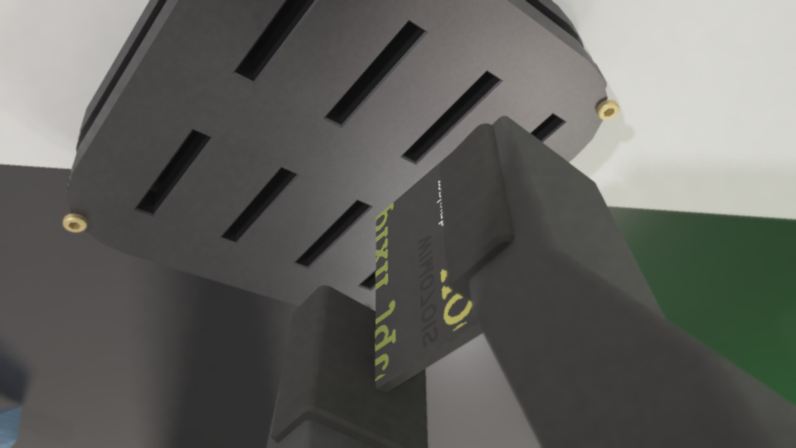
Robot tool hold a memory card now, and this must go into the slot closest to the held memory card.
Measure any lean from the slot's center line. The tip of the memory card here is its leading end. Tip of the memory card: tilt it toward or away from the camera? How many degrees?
Toward, 3°
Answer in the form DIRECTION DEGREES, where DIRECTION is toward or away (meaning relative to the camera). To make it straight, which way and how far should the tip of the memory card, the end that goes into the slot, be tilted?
toward 3
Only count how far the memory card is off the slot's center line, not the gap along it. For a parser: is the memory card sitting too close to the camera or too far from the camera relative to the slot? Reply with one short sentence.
It is too close to the camera.
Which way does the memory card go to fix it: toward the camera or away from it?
Away from the camera, 0.9 mm.
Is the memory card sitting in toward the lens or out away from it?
in
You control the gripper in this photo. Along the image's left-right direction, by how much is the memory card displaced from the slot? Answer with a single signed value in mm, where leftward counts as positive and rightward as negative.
-5.2 mm
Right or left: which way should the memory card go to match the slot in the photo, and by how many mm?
Left, 5.2 mm
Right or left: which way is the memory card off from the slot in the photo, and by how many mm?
Right, 5.2 mm
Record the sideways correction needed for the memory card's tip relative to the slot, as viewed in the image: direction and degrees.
Left, 7°
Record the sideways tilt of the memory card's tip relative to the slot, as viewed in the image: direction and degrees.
Right, 7°
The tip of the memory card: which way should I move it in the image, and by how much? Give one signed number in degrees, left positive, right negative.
7°
